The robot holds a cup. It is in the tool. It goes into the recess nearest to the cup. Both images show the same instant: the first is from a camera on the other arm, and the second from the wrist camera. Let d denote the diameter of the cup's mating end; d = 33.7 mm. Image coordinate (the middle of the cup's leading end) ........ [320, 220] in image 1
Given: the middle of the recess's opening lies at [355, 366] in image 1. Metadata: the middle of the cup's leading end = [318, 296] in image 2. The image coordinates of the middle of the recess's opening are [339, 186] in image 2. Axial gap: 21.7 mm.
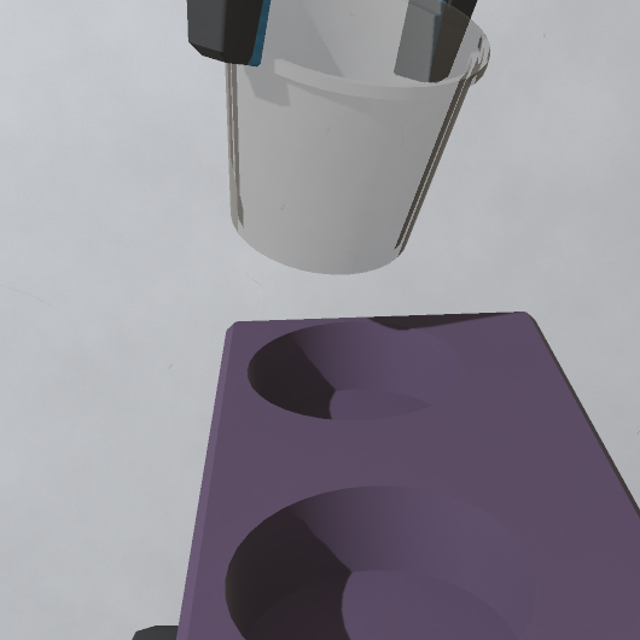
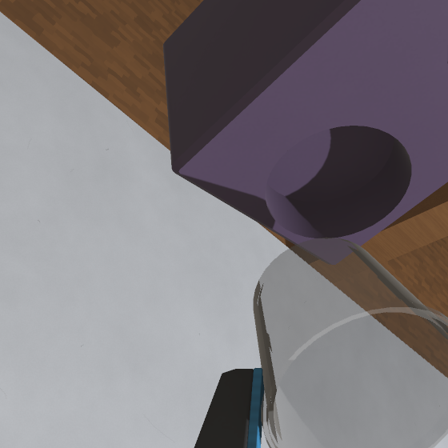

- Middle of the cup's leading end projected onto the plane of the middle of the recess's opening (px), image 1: [323, 325]
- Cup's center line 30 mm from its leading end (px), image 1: [346, 70]
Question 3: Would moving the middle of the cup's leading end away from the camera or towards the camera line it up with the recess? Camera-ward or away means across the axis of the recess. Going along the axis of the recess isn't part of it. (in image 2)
Towards
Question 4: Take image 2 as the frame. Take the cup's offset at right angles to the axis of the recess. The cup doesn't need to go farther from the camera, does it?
No, it doesn't.
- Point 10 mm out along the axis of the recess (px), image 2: [348, 213]
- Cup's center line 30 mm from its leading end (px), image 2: [358, 373]
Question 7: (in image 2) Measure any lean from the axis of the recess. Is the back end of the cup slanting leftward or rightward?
It slants rightward.
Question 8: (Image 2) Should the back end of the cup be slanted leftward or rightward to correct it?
It should be slanted leftward.
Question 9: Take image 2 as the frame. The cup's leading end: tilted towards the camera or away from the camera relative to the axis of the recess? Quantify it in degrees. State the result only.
Away, 16°
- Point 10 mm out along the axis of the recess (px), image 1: [355, 315]
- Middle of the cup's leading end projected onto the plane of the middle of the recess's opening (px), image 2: [301, 235]
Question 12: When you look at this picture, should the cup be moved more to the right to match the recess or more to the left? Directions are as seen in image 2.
right
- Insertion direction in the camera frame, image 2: [-0.19, -0.69, 0.70]
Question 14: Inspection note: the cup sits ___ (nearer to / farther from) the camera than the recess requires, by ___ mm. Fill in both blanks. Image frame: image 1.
Farther from, 18 mm
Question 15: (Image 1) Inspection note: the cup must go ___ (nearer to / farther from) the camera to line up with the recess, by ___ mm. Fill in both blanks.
Nearer to, 18 mm
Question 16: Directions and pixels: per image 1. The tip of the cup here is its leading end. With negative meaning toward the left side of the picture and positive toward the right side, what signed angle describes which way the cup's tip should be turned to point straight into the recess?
+10°
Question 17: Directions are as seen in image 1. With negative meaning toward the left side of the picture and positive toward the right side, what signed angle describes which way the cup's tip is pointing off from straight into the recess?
-10°
